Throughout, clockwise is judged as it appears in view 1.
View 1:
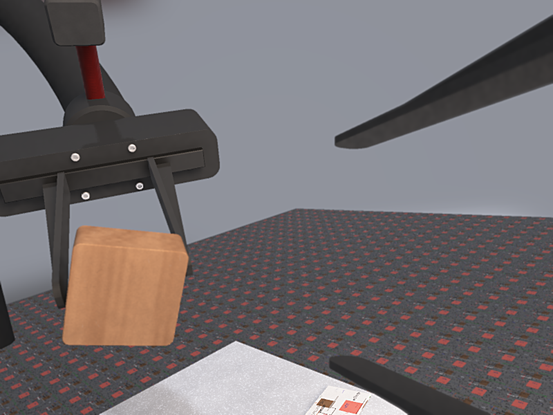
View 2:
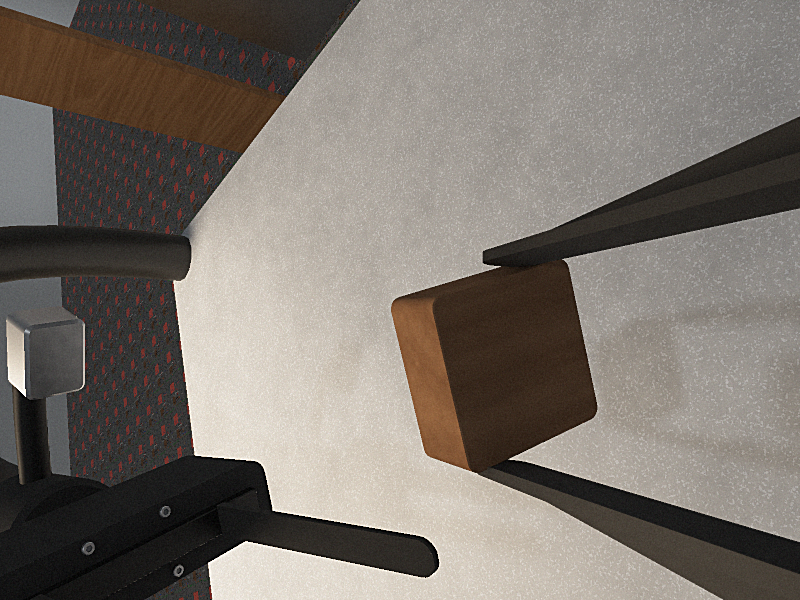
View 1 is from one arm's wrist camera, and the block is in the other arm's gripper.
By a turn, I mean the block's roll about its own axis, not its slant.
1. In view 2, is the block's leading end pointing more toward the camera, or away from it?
Away
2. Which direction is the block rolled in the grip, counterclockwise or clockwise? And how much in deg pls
Clockwise, 18.8°
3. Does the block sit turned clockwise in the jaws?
Yes
